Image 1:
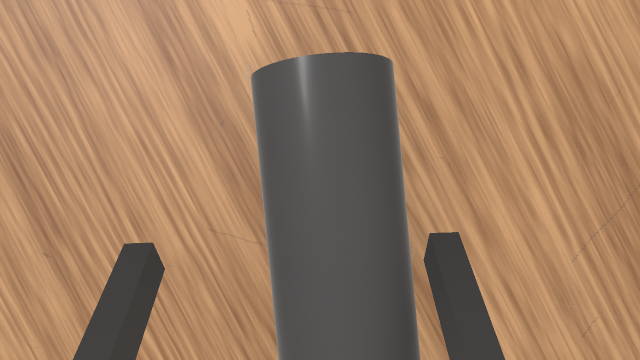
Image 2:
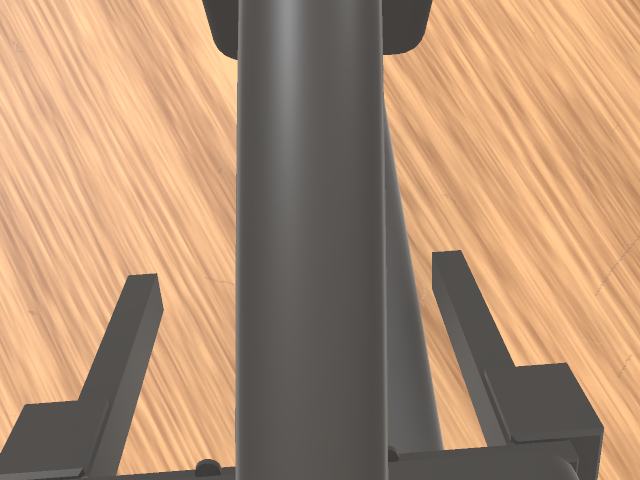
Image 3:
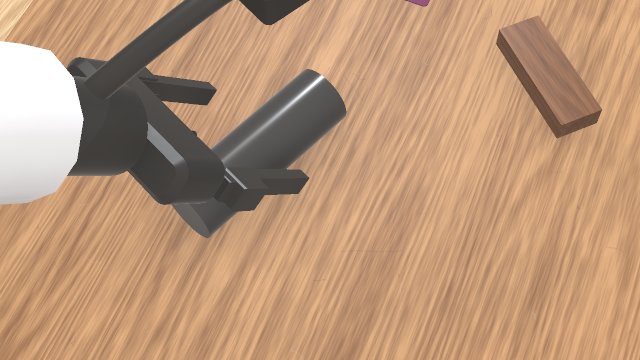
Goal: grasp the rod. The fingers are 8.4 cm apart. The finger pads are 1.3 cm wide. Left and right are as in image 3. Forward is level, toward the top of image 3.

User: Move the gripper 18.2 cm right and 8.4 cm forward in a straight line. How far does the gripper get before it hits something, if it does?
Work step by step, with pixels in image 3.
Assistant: Path of the gripper's tip: [252, 136] to [518, 31]
Height above the table: 1.3 cm to 1.3 cm
After 16.8 cm, a finger hits the wooden block at [536, 86].
Answer: About 16.8 cm
